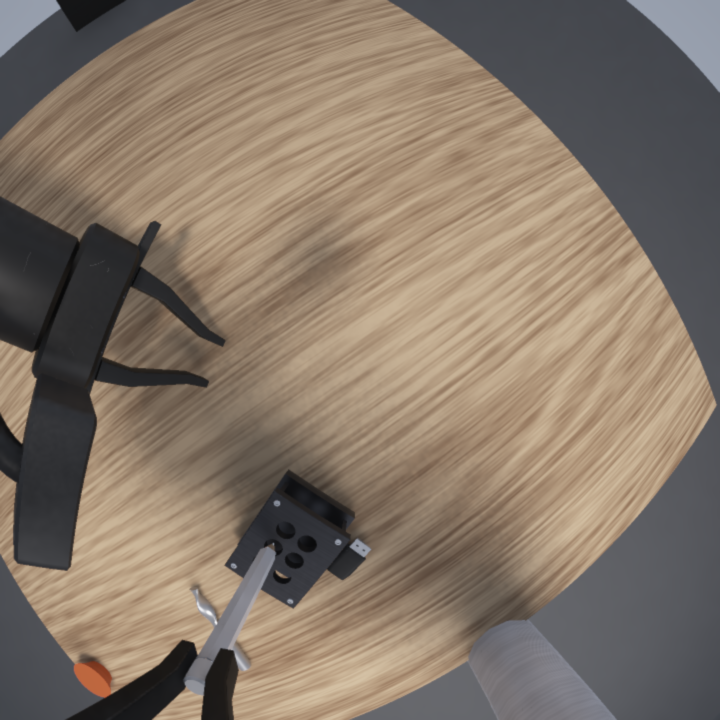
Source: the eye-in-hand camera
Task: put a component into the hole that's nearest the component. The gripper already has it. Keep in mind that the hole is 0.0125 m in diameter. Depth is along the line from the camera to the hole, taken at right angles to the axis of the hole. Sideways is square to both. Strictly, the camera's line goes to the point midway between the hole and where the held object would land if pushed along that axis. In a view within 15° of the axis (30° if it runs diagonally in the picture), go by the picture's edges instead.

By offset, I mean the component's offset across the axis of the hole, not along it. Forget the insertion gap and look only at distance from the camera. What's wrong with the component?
Too close to the camera.
